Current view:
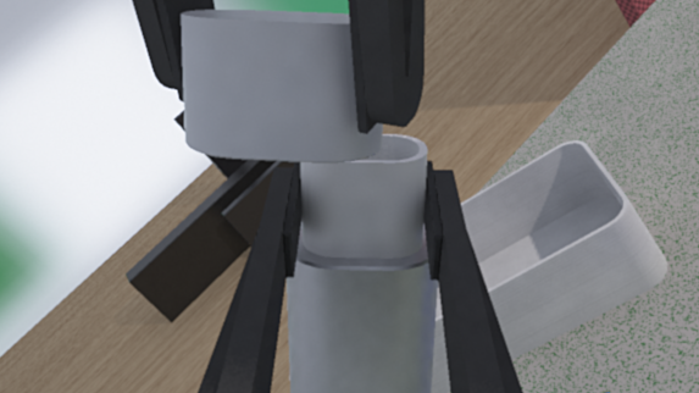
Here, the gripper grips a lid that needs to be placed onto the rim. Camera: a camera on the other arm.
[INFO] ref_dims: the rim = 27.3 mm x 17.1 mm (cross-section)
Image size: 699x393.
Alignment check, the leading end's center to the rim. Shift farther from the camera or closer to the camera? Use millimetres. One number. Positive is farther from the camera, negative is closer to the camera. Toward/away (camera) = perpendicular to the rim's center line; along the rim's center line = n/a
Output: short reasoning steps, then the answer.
Leading end at [284, 142], rim at [363, 147]
Gap along the axis ≈ 12.8 mm
Pushed straight on, it lands at [287, 212]
Its miss has a component of 63.5 px closer to the camera
Scale that way ≈ 2.07 px/mm
Offset = 63.5 / 2.07 = 30.7 mm
=> 30.7
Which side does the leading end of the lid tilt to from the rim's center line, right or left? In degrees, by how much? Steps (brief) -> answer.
Leading end at [284, 142]
20 mm back along its center line: [286, 19]
If it were straight, that would be at [280, 20]
The difference has a component of 4.7 px right
At about 6.45 px/mm, that's 4.7 / 6.45 = 0.7 mm
Its tail end leans asin(0.7 / 20) = 2° that way, so its leading end points left
=> 2° left
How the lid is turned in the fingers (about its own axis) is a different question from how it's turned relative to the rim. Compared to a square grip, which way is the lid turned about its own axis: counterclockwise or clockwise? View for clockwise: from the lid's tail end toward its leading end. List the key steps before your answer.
Across its leading end, its midline runs from [189, 137] to [381, 147]
Square in the fingers, that would run from [207, 129] to [373, 157]
So it's rolled about 23° counterclockwise
=> counterclockwise
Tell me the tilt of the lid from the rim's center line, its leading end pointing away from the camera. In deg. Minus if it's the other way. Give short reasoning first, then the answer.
If it were straight, the lid would be seen about 69° from end-on
It's seen about 75° from end-on
Its tail end leans 75 - 69 = 6° farther from the camera, so its leading end points closer to the camera
=> -6
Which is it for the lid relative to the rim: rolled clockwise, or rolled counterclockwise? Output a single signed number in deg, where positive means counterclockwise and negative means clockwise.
-2
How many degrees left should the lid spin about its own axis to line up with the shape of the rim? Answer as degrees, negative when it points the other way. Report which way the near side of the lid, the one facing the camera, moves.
-2
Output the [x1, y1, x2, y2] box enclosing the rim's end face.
[300, 133, 427, 162]
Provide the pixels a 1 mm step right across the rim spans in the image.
4.6
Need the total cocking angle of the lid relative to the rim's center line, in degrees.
6
